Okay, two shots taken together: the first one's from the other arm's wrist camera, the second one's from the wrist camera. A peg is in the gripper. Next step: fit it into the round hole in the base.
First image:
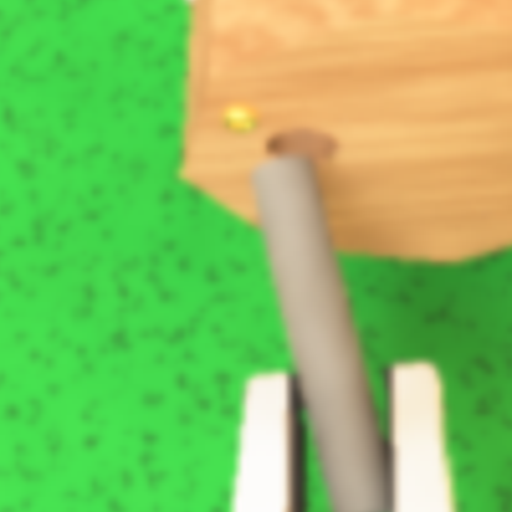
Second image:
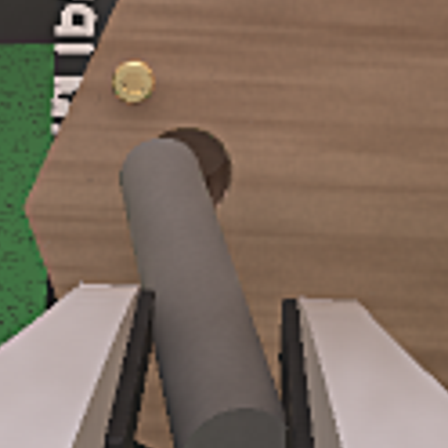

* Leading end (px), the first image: [281, 169]
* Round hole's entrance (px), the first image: [302, 148]
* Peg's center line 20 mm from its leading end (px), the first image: [315, 307]
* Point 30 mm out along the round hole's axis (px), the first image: [303, 349]
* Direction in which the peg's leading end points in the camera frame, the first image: [-0.29, -0.90, 0.33]
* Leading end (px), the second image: [159, 175]
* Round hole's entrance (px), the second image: [186, 173]
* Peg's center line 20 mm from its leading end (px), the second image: [184, 266]
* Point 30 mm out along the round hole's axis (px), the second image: [172, 254]
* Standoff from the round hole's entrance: 3 mm
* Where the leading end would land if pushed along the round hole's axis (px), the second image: [161, 168]
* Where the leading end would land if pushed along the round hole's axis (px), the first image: [282, 148]
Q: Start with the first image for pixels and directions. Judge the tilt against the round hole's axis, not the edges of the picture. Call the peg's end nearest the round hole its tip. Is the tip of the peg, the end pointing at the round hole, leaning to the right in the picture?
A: No
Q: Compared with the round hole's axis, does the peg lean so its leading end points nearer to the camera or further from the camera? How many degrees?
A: 9° nearer
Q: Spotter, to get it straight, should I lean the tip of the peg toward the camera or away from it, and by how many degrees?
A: Away from the camera, 9°
